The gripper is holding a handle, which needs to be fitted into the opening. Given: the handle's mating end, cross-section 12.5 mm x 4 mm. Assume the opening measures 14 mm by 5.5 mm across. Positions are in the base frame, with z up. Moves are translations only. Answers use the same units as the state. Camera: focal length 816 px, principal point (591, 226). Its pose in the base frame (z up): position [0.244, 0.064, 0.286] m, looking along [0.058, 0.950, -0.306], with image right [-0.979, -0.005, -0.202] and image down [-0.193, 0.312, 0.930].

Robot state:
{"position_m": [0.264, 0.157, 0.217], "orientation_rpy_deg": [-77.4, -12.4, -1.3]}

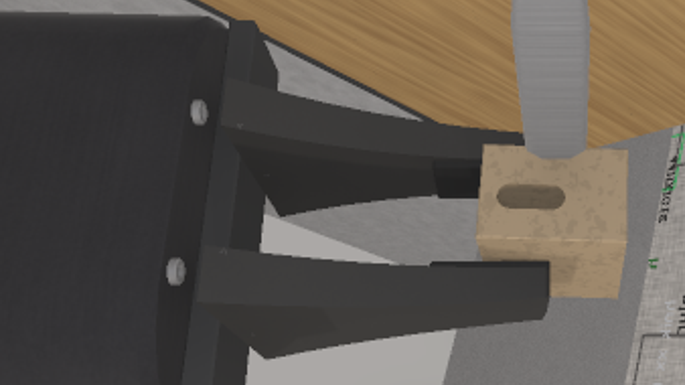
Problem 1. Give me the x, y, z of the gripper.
[0.264, 0.157, 0.217]
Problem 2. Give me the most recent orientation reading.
[-77.4, -12.4, -1.3]
